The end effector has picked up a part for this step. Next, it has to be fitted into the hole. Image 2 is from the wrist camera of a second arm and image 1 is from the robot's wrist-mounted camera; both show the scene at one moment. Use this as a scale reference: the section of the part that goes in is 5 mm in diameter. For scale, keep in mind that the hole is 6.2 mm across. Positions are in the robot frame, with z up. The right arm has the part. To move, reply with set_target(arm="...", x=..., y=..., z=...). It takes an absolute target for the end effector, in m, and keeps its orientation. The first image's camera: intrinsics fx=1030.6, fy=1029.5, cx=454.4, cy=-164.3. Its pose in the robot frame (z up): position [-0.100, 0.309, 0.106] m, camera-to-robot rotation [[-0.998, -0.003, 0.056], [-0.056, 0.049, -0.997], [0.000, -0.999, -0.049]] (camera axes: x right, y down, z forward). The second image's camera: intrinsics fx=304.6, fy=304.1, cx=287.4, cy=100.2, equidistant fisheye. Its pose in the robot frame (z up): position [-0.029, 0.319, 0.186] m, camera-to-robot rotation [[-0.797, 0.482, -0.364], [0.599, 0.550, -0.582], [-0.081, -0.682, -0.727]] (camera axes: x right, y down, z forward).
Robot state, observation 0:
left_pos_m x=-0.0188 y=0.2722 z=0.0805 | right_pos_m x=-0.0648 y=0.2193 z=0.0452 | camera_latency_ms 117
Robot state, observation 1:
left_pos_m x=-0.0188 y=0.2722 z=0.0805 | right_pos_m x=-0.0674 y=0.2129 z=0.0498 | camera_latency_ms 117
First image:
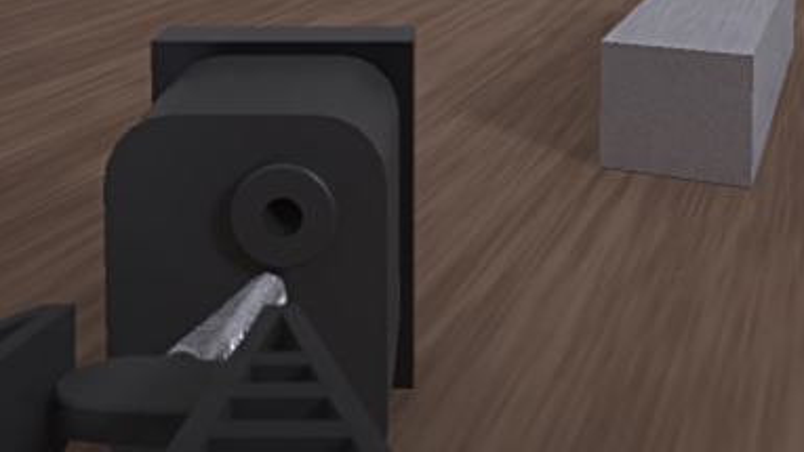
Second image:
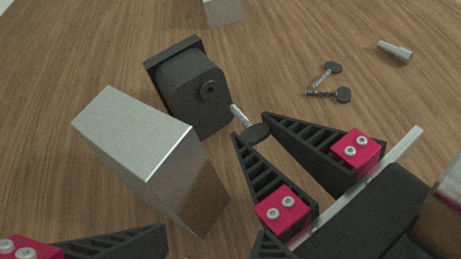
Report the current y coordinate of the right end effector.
0.2129
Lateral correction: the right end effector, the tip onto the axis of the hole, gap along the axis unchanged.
set_target(arm="right", x=-0.0647, y=0.2131, z=0.0478)
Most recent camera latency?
117 ms
